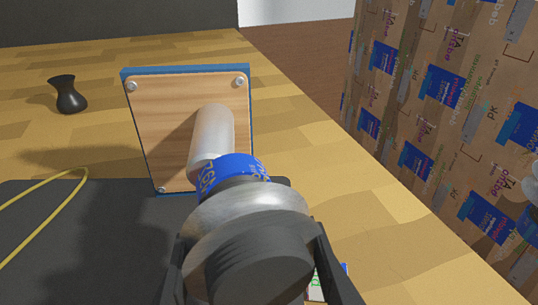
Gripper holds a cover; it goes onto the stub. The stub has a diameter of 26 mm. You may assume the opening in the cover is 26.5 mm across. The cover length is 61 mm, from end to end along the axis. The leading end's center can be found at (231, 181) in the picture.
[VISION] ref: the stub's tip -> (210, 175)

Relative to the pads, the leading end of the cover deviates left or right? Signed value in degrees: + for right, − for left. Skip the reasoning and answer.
-11

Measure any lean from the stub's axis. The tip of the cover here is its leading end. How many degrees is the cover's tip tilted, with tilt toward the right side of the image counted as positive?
-11°

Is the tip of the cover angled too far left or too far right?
Too far left

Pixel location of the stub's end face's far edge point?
(210, 190)

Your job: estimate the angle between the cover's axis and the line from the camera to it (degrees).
42

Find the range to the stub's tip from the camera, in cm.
16.4 cm

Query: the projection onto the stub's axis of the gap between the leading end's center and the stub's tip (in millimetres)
4.8

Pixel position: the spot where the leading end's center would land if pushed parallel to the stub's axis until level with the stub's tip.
(231, 175)

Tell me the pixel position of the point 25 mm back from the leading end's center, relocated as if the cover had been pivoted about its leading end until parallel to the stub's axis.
(232, 217)
